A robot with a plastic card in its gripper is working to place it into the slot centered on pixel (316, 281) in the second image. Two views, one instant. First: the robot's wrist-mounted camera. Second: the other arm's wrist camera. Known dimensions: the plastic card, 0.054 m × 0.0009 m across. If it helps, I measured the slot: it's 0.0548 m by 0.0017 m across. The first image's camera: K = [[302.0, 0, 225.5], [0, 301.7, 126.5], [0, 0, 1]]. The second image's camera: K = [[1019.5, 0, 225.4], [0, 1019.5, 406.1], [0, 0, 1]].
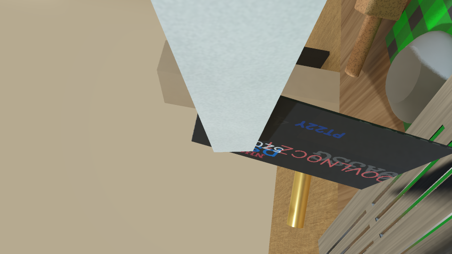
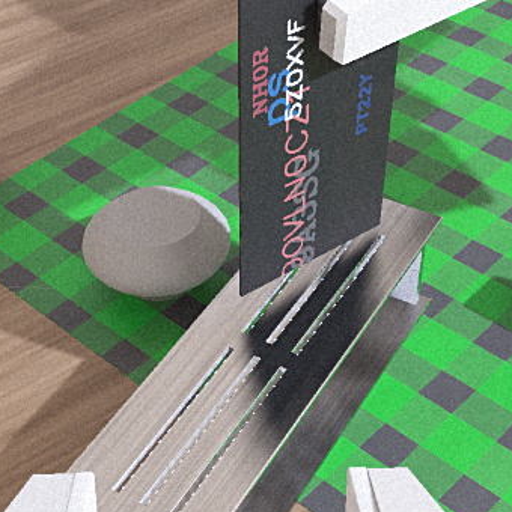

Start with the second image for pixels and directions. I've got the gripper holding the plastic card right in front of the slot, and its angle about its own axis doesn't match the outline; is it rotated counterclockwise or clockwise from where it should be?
It's rotated 19° clockwise from where it should be.
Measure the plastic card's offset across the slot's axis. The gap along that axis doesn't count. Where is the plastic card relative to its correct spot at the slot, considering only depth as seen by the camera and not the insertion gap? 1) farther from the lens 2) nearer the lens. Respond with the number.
1
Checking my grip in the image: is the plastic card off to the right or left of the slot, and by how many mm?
Left, 1.3 mm
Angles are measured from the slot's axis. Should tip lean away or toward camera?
away
